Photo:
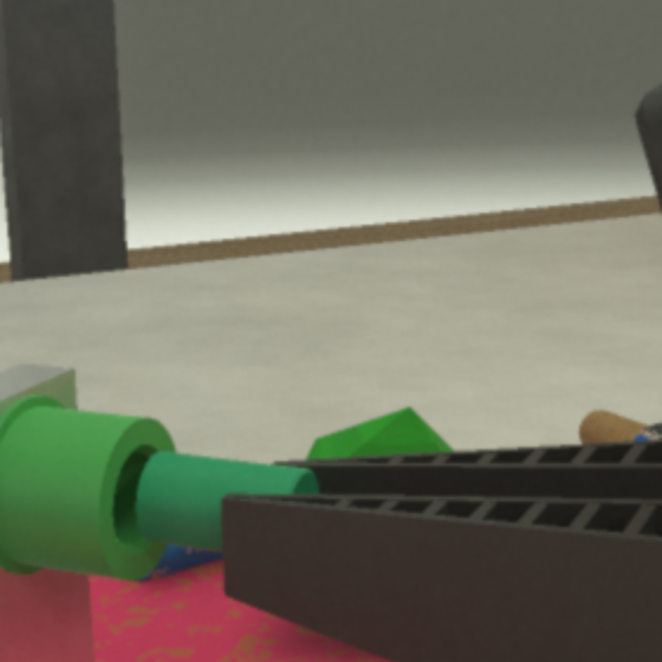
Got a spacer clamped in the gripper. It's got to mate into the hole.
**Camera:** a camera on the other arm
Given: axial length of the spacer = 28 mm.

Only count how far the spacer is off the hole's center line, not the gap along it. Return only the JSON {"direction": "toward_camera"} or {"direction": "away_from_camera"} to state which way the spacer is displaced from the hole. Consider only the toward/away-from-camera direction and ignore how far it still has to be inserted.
{"direction": "away_from_camera"}
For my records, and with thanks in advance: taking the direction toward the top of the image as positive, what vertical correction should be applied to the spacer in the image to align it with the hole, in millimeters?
-1 mm
